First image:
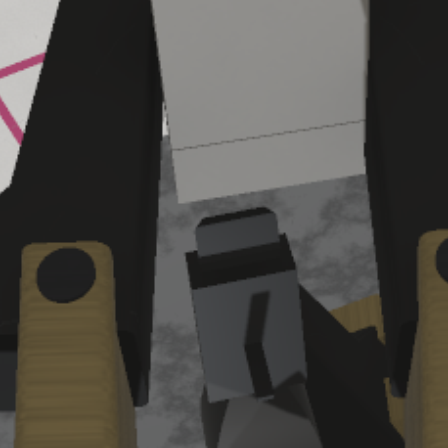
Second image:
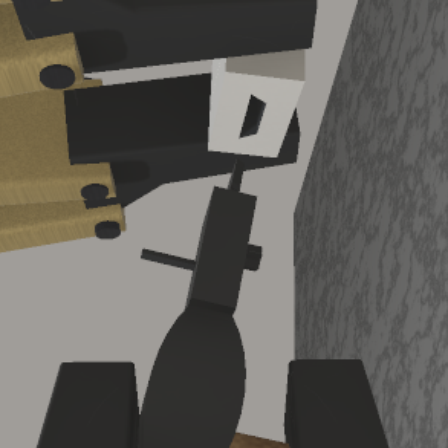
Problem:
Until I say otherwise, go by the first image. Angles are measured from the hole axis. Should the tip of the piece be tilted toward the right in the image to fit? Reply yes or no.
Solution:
yes

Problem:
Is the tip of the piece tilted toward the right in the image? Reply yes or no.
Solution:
no

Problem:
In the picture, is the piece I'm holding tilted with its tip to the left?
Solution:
Yes

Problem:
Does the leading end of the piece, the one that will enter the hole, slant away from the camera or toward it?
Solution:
away

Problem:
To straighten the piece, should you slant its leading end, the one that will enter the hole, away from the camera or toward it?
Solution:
toward

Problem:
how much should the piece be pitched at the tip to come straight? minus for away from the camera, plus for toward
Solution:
+8°

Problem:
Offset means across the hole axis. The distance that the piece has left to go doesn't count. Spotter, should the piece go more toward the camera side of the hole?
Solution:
No

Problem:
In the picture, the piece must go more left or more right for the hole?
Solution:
More right

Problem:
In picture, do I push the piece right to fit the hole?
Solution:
Yes

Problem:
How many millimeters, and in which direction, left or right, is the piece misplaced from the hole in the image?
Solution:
4 mm, left
